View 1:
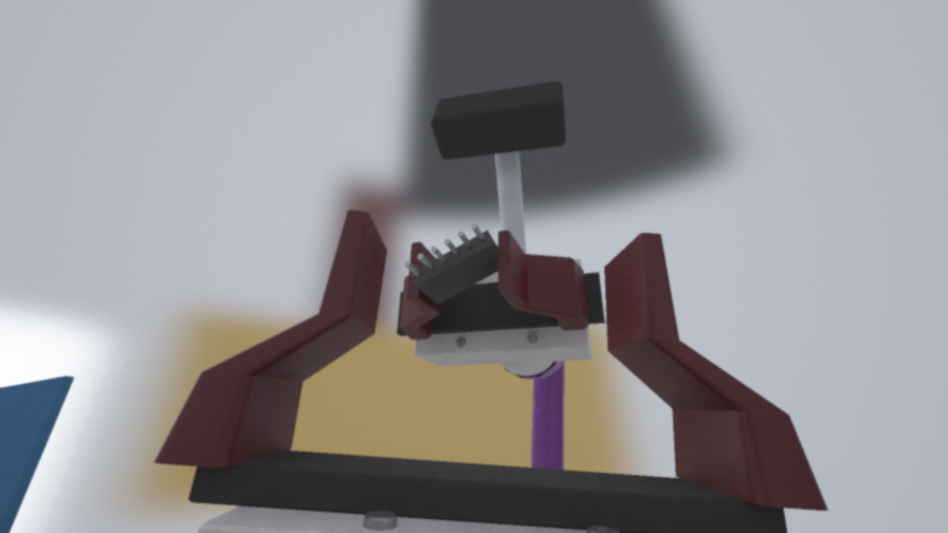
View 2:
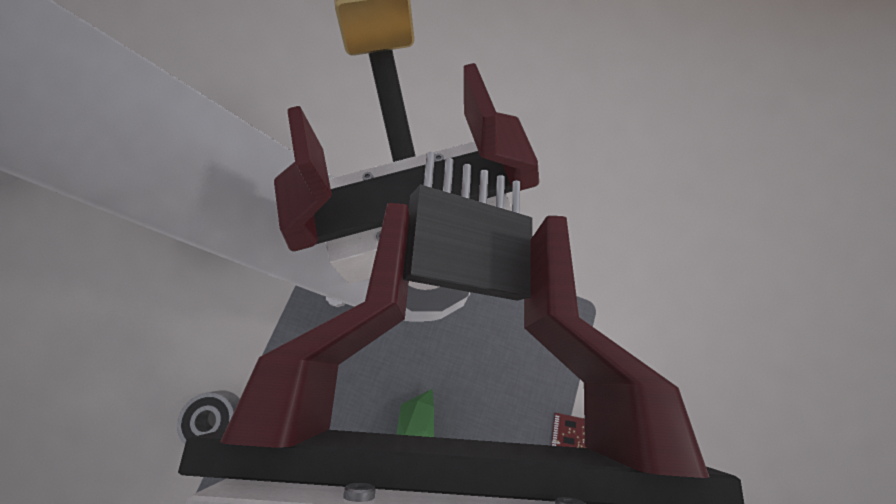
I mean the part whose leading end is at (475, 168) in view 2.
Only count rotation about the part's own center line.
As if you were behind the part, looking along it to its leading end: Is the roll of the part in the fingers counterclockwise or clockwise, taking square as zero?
clockwise
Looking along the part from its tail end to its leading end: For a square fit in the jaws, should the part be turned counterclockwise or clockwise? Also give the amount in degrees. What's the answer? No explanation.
counterclockwise, 25°
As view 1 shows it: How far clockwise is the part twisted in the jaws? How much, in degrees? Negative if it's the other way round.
-25
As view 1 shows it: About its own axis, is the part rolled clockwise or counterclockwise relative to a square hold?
counterclockwise
